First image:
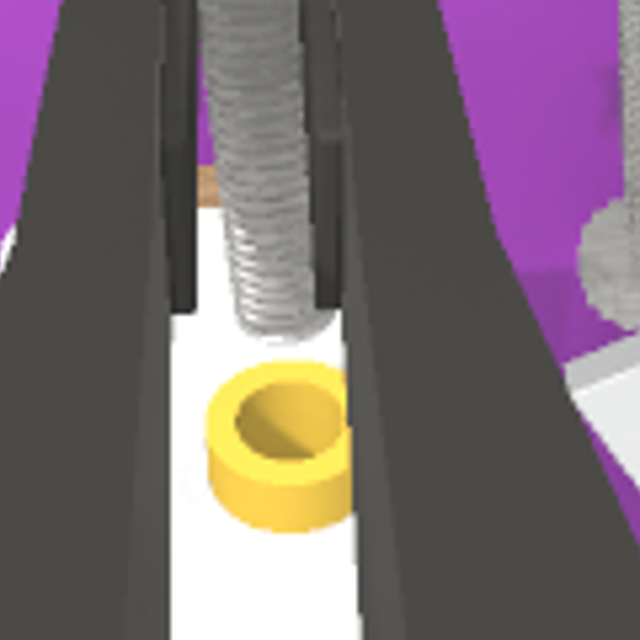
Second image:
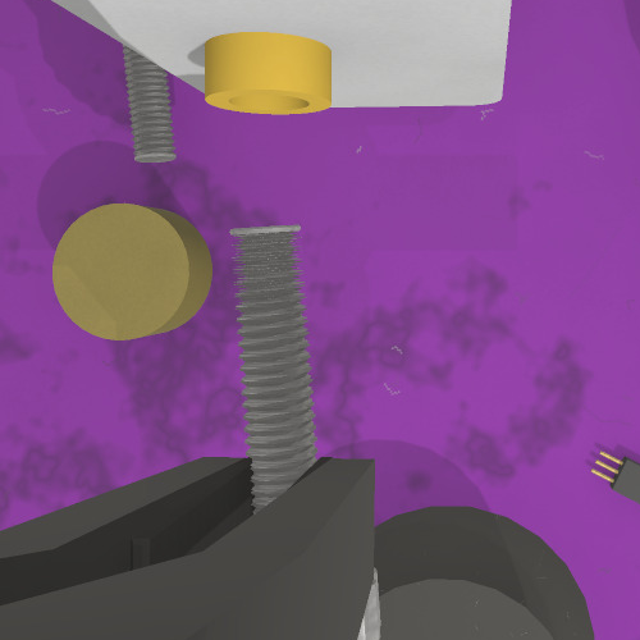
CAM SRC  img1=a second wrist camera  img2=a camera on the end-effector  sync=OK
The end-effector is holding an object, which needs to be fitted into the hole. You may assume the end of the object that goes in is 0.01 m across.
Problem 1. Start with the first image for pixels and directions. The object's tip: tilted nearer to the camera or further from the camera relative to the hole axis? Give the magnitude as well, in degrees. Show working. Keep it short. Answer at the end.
If it were straight, the object would be seen about 45° from end-on
It's seen about 49° from end-on
Its back end leans 49 - 45 = 4° further from the camera, so its tip points nearer to the camera
So: 4° nearer
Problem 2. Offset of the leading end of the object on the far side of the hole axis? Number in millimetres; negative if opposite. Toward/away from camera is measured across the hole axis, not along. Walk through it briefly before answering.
The first image: tip at (286, 312), hole at (290, 420)
The second image: tip at (265, 226), hole at (269, 102)
Let g be the gap along the axis, d the offset away from the first image's camera, and s the offset to the right in the first image
s ≈ 0.0 mm
In the first image it looks 10.3 mm out along the axis: 0.67 g + 0.74 d = 10.3
In the second image it looks 17.1 mm out along the axis: 0.98 g + 0.19 d + 0.05 s = 17.1
Solving: g = 17.9 mm, d = -2.3 mm
So: -2.3
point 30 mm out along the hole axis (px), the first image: (281, 199)
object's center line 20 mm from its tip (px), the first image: (268, 143)
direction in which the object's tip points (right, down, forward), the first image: [0.09, 0.86, 0.51]
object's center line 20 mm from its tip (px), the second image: (276, 369)
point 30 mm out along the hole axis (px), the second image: (271, 313)
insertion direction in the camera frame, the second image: [-0.01, -1.00, 0.02]
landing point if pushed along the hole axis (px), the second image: (264, 99)
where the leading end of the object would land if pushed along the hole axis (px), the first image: (291, 437)
